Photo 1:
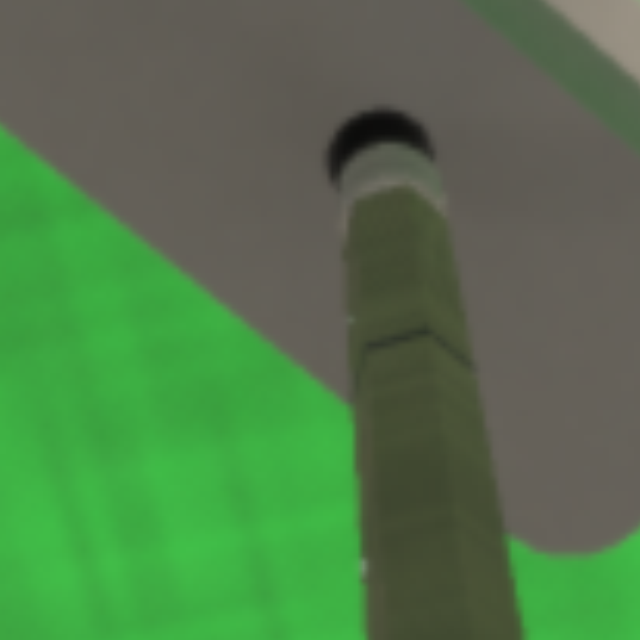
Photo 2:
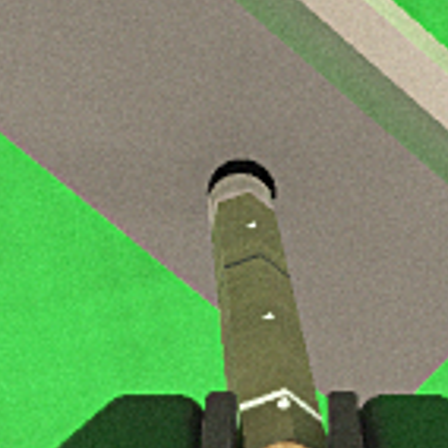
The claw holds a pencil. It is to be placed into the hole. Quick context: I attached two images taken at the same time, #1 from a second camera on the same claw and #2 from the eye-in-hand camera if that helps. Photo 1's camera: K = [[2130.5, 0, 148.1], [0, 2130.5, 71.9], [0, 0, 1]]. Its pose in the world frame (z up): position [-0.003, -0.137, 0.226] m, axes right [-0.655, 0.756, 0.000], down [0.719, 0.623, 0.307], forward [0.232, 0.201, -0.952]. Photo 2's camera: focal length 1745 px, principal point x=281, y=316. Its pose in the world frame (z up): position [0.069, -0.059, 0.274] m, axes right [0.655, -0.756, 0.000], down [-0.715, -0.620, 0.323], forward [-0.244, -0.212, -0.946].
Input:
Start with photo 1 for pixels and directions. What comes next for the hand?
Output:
Tilt the pencil's tail end 4 degrees to the right, pivoting on its leading end. Then guide it straight in.
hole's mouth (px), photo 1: x=380, y=160
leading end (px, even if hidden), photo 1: x=389, y=186
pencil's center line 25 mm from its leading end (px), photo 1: x=407, y=335
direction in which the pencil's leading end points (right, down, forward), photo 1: [0.06, -0.31, 0.95]
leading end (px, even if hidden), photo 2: x=239, y=203
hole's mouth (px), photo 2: x=241, y=192
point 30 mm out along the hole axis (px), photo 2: x=235, y=269
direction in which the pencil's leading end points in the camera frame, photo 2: [-0.06, -0.32, 0.94]
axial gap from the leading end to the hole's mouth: 5.2 mm
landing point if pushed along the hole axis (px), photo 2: x=240, y=191
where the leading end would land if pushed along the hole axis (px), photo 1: x=381, y=161
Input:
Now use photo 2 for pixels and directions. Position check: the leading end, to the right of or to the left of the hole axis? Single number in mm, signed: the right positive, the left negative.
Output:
-0.1
